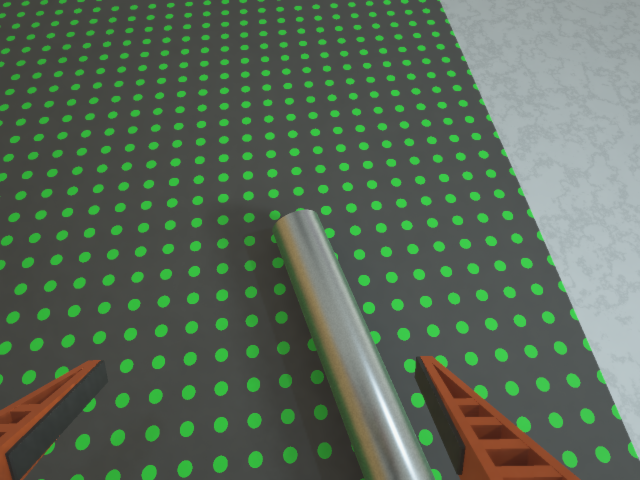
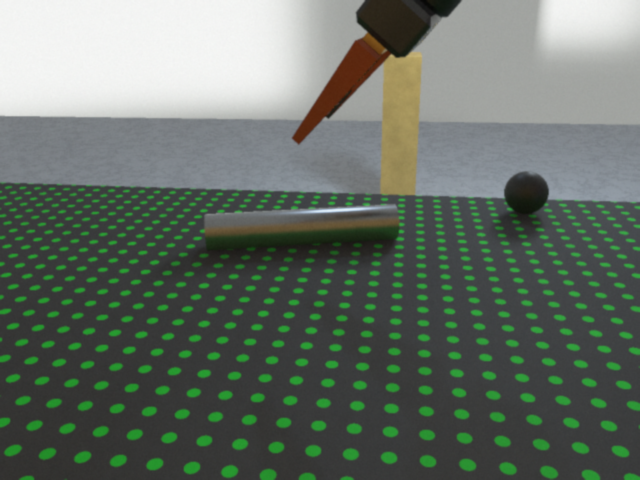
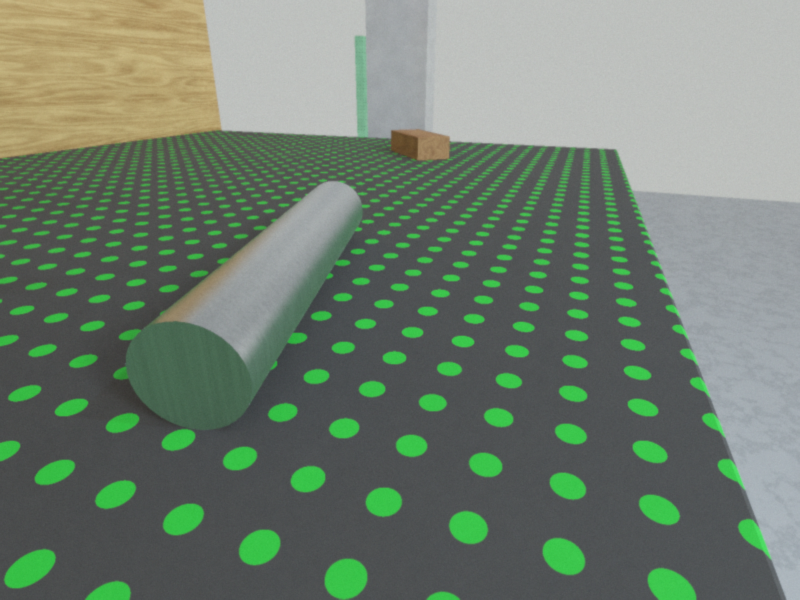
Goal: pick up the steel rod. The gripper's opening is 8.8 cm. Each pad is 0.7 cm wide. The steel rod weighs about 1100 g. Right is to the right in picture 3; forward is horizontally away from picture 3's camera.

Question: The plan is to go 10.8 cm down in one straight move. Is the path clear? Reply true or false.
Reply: false
